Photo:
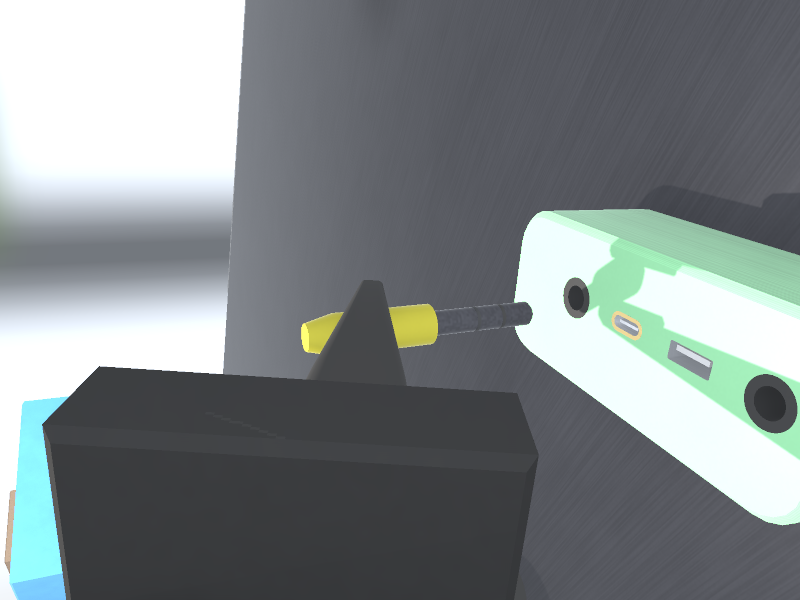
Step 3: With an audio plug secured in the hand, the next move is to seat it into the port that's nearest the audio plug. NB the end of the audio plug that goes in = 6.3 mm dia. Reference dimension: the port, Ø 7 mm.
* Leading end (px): [528, 312]
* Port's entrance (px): [576, 297]
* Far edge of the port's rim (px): [568, 298]
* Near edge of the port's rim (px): [583, 297]
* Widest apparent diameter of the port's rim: 25 px
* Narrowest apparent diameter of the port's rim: 16 px
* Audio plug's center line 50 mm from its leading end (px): [354, 332]
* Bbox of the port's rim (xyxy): [568, 285, 584, 310]
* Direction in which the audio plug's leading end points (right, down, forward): [0.91, -0.09, 0.39]
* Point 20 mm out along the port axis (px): [514, 302]
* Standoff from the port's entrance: 15 mm
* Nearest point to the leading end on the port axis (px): [529, 301]
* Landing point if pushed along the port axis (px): [573, 308]
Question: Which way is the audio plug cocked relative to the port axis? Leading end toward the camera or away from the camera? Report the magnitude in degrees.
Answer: Away, 1 degree
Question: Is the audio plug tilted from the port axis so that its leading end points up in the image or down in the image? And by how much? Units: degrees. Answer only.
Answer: Up, 1 degree
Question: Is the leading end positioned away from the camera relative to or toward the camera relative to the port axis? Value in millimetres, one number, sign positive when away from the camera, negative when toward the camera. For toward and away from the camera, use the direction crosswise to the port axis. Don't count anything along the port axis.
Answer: 1
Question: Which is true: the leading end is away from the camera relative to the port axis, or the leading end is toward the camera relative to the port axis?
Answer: Away
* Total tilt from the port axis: 2 degrees
